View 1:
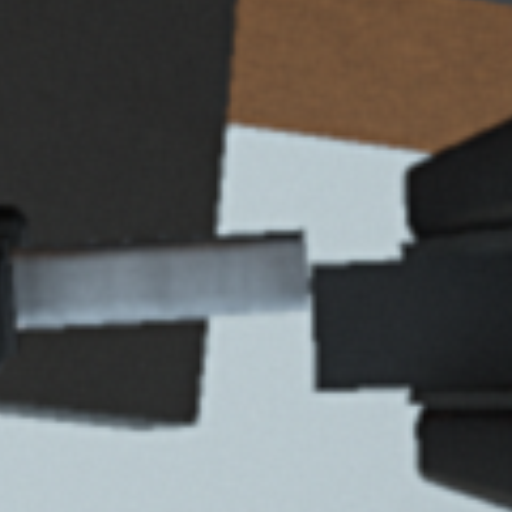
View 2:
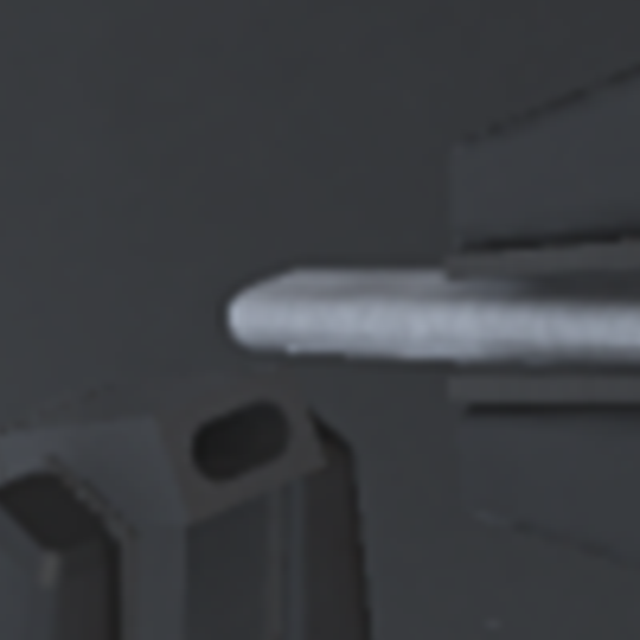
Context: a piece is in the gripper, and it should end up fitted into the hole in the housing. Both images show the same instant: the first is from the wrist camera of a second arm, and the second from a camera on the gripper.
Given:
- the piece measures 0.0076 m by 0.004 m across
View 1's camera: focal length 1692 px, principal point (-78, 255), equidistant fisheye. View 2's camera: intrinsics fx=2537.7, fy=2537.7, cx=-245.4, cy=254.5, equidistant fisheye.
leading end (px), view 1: (306, 270)
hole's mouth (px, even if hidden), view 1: (314, 328)
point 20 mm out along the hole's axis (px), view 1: (91, 338)
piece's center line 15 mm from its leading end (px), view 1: (144, 279)
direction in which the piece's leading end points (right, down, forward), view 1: [0.98, -0.06, -0.18]
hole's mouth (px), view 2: (241, 441)
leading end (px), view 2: (278, 309)
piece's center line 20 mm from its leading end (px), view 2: (449, 314)
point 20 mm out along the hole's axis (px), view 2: (401, 426)
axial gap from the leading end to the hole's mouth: 1.0 mm
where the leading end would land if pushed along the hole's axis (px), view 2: (271, 310)
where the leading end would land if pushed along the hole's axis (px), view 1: (317, 269)
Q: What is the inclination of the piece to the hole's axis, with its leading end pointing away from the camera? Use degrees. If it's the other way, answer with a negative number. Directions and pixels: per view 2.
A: -0.8
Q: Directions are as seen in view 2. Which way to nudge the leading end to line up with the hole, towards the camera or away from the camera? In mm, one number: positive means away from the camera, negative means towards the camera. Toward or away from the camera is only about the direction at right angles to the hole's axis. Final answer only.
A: -3.7
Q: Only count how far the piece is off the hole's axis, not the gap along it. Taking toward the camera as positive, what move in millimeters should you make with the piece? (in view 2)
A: 3.7 mm
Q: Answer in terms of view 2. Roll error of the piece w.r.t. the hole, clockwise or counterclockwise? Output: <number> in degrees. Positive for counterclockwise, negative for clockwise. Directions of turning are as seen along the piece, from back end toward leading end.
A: -0.2
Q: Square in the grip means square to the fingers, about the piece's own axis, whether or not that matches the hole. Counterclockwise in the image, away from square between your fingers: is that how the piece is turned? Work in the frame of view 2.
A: Yes
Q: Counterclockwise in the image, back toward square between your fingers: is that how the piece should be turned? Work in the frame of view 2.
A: No
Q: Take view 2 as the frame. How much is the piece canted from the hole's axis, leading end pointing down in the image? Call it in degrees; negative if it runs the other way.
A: -6.2
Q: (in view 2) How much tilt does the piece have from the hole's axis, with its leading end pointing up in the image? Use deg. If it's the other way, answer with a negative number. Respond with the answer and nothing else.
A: 6.2
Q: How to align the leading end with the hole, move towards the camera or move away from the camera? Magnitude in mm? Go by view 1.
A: 7.4 mm towards
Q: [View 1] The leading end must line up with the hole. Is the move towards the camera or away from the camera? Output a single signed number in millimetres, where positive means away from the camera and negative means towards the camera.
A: -7.4
